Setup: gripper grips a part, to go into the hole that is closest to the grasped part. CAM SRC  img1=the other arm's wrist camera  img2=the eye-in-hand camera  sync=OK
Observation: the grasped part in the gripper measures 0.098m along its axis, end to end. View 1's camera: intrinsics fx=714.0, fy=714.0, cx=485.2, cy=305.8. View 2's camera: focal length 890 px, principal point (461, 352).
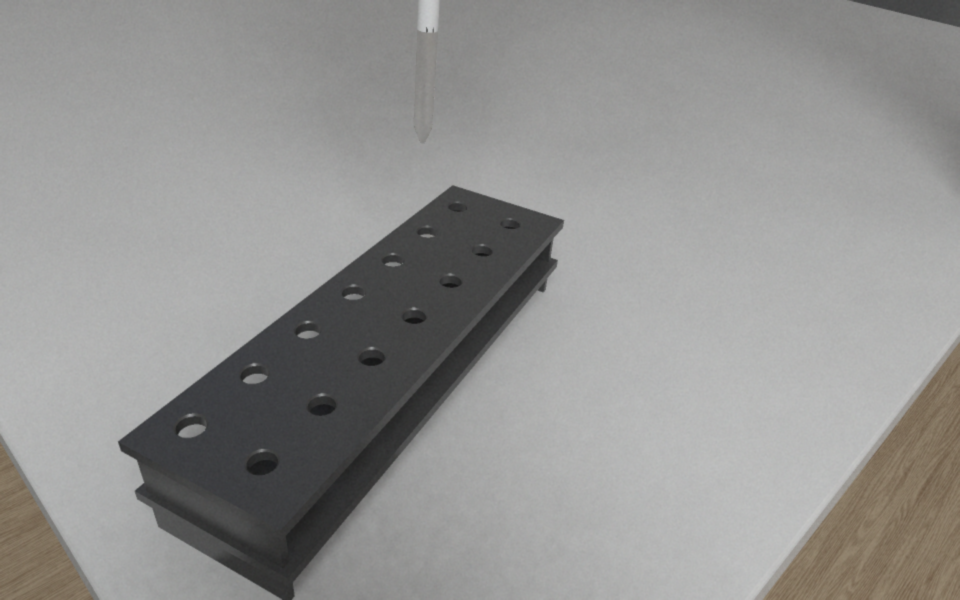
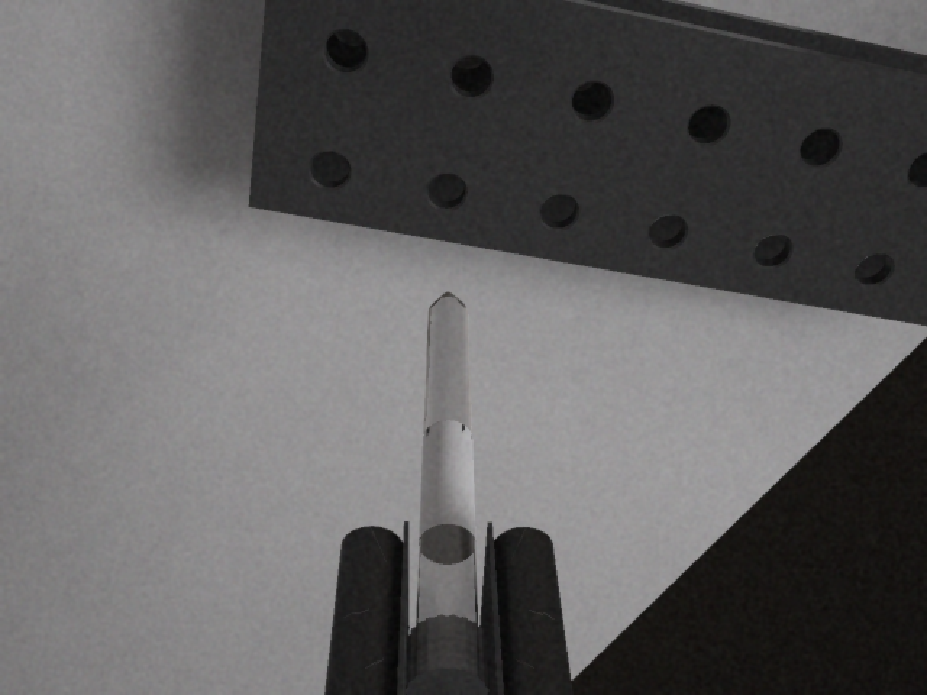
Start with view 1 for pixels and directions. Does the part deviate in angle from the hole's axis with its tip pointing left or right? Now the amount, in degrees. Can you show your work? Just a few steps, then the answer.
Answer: Tip at (422, 142)
50 mm back along its center line: (427, 26)
If it were straight, that would be at (425, 26)
The difference has a component of 2.7 px right
At about 2.5 px/mm, that's 2.7 / 2.5 = 1.1 mm
Its rear end leans asin(1.1 / 50) = 1° that way, so its tip points left
So: Left, 1°

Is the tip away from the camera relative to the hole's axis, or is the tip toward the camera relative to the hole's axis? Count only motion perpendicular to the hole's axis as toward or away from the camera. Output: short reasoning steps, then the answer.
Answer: View 1: tip at (422, 142), hole at (427, 231)
View 2: tip at (448, 296), hole at (446, 192)
Let g be the gap along the axis, d the offset away from view 1's camera, and s the offset to the right in view 1
s ≈ -3.5 mm
In view 1 it looks 39.1 mm out along the axis: 0.86 g + 0.51 d = 39.1
In view 2 it looks -0.1 mm across the axis (right is positive): -0.95 d - 0.31 s = -0.1
Solving: g = 44.7 mm, d = 1.2 mm
So: Away

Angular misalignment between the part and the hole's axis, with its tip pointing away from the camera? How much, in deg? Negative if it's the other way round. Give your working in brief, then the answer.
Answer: Tip at (422, 142)
50 mm back along its center line: (427, 26)
If it were straight, that would be at (425, 26)
The difference has a component of 0.2 px away from the camera
At about 0.71 px/mm, that's 0.2 / 0.71 = 0.3 mm
Its rear end leans asin(0.3 / 50) = 0° that way
So: 0
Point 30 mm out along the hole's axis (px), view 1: (429, 174)
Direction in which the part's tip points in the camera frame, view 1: [-0.10, 0.80, 0.59]
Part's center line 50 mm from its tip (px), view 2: (447, 444)
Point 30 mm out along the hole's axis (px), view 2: (447, 248)
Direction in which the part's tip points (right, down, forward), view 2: [-0.01, -0.56, 0.83]
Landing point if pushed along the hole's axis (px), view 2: (446, 205)
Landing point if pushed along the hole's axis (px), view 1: (420, 229)

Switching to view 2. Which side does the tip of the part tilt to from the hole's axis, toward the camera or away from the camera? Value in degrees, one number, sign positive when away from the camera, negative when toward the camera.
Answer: 1
